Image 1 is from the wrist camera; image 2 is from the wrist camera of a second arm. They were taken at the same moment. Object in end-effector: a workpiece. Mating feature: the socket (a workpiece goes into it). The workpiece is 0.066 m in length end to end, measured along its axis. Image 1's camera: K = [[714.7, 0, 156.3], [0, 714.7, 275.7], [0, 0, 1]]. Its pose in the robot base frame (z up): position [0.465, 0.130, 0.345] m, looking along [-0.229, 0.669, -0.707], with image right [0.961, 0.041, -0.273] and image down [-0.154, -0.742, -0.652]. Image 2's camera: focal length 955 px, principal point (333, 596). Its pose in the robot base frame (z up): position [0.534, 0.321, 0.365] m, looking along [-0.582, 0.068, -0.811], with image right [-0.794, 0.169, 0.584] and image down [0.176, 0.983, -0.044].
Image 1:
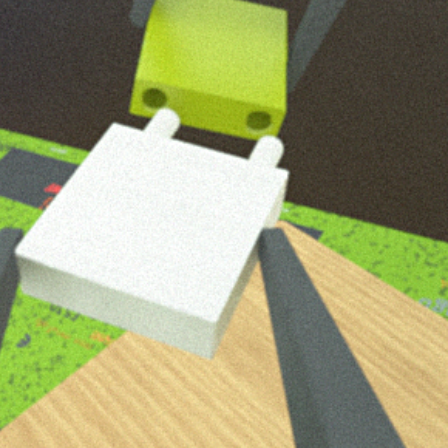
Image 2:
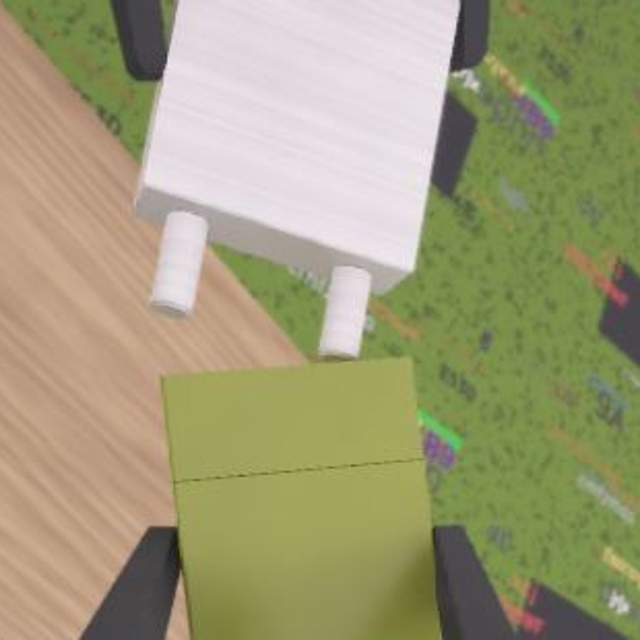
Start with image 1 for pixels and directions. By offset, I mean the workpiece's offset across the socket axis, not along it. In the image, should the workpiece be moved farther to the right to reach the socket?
No
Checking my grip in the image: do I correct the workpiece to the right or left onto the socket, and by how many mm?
Left, 4 mm
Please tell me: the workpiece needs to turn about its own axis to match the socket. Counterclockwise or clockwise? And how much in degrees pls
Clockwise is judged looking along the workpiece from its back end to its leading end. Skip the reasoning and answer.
Clockwise, 10 degrees
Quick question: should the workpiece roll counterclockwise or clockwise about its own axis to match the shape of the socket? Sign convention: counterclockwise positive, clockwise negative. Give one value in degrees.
-10
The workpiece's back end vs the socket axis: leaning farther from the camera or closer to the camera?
Closer
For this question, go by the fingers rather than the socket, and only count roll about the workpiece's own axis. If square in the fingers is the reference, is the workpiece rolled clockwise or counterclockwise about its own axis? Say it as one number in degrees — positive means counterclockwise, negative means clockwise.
-1
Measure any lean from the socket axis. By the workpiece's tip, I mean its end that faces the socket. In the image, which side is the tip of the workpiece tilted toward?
Right
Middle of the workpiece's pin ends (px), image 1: (218, 131)
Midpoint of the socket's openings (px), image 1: (206, 111)
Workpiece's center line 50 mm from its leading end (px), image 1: (142, 257)
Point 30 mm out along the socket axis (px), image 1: (197, 189)
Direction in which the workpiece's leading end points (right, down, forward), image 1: [0.40, -0.69, 0.61]
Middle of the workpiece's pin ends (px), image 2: (256, 336)
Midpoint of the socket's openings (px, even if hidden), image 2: (284, 375)
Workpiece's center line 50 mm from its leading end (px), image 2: (308, 54)
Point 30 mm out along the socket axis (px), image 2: (263, 199)
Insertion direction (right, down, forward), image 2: [0.12, 0.99, -0.02]
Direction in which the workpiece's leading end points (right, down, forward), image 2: [-0.17, 0.98, -0.07]
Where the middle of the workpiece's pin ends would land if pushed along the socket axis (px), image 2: (261, 377)
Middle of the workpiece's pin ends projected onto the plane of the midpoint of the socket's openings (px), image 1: (220, 115)
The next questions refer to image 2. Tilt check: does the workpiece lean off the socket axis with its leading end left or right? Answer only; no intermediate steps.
Left
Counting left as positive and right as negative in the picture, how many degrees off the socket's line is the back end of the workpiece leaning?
-17°
